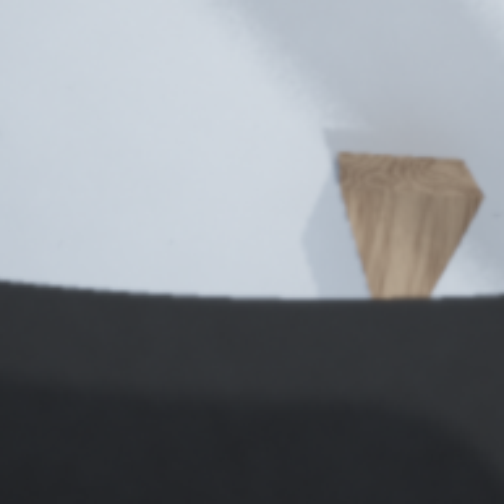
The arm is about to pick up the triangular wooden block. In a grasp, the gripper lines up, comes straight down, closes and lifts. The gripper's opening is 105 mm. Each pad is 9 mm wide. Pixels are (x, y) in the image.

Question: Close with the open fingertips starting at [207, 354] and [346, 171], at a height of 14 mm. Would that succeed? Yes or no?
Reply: No
